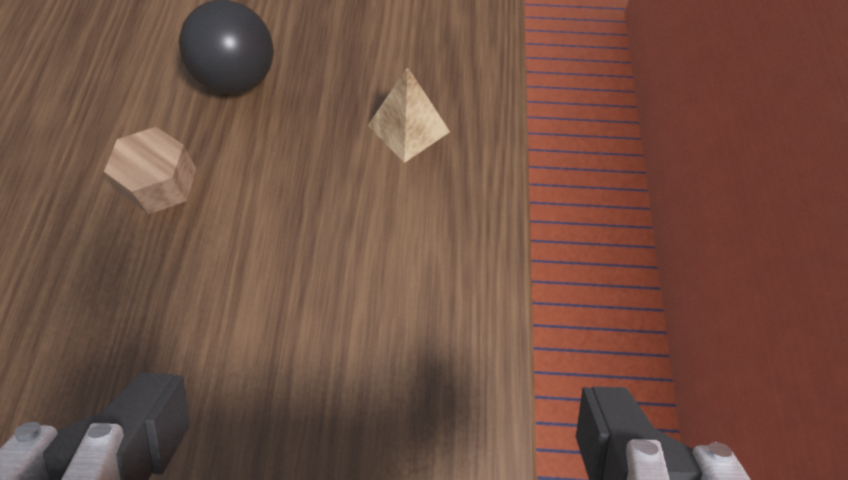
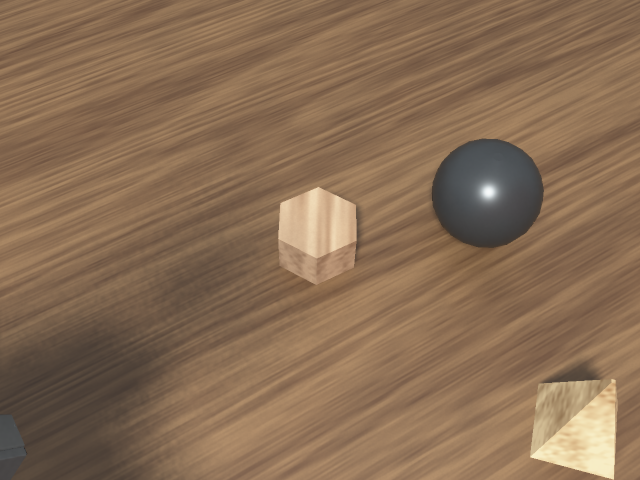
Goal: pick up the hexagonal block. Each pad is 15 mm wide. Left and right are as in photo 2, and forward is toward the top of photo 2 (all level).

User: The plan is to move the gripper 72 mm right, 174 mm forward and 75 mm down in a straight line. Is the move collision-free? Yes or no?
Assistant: Yes
